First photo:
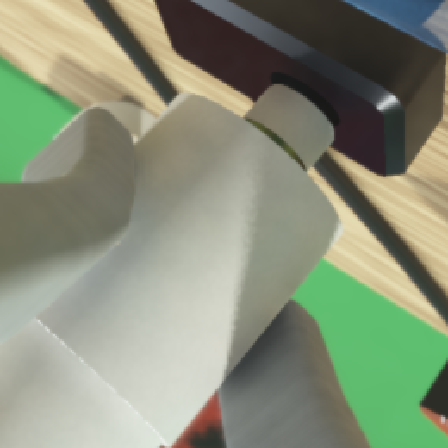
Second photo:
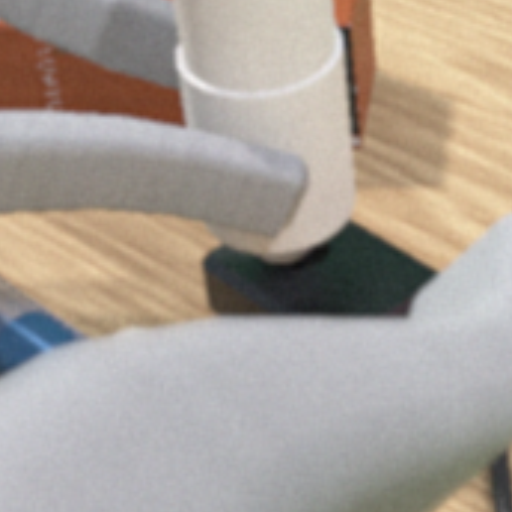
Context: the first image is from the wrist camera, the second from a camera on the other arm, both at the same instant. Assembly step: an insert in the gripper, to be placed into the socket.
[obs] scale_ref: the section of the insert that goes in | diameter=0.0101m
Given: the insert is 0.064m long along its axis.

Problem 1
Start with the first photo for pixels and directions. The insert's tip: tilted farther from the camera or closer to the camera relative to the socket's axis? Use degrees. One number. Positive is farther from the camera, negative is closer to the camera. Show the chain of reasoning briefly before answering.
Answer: If it were straight, the insert would be seen about 73° from end-on
It's seen about 71° from end-on
Its tail end leans 73 - 71 = 2° closer to the camera, so its tip points farther from the camera
Final answer: +2
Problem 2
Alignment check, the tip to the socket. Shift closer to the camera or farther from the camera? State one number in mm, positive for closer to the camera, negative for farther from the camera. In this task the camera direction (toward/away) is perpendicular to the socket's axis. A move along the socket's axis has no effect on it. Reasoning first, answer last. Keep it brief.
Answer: The first photo: tip at [302, 111], socket at [304, 99]
The second photo: tip at [283, 242], socket at [299, 251]
Let g be the gap along the axis, d the offset away from the first photo's camera, and s the offset to the right in the first photo
s ≈ 0.7 mm
In the first photo it looks 1.4 mm out along the axis: 0.95 g + 0.3 d = 1.4
In the second photo it looks -2.4 mm across the axis (right is positive): 0.94 d - 0.33 s = -2.4
Solving: g = 2.2 mm, d = -2.3 mm
Final answer: -2.3
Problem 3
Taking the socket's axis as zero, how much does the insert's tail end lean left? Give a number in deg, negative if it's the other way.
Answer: +4
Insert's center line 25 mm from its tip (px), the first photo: [170, 267]
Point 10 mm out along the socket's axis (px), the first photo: [258, 162]
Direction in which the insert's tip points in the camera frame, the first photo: [0.66, -0.70, 0.28]
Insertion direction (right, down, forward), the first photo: [0.60, -0.75, 0.27]
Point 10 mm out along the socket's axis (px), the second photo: [293, 203]
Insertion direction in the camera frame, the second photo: [0.01, 0.85, 0.53]
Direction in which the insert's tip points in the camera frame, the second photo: [0.00, 0.81, 0.59]
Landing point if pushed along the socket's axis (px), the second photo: [284, 253]
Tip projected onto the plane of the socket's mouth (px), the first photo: [312, 98]
